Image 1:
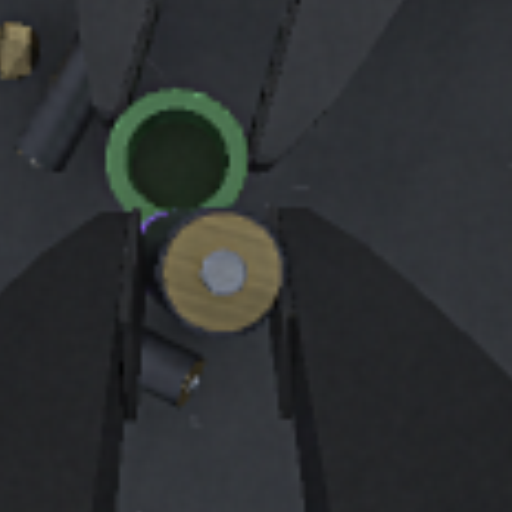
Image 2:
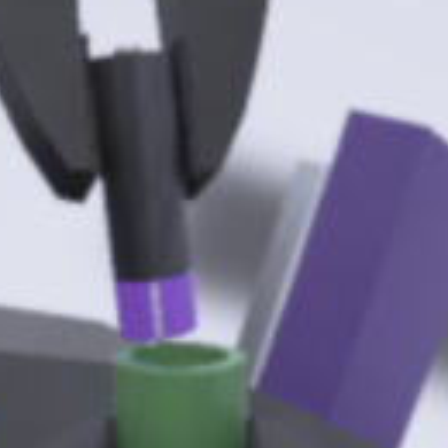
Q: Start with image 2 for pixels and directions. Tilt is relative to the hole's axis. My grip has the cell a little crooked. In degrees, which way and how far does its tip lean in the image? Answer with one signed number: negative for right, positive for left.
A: -5.8°
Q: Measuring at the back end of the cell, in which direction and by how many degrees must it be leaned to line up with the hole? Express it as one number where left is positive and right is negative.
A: -5.8°
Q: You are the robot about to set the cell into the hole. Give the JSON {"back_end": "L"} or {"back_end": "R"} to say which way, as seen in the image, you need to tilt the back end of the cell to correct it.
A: {"back_end": "R"}
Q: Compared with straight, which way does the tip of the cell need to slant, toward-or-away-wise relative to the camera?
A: Toward the camera
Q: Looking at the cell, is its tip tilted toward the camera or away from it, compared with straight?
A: away
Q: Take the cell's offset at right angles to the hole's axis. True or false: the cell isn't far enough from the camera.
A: False
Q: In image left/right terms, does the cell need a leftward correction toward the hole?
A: No
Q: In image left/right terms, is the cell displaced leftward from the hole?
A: Yes
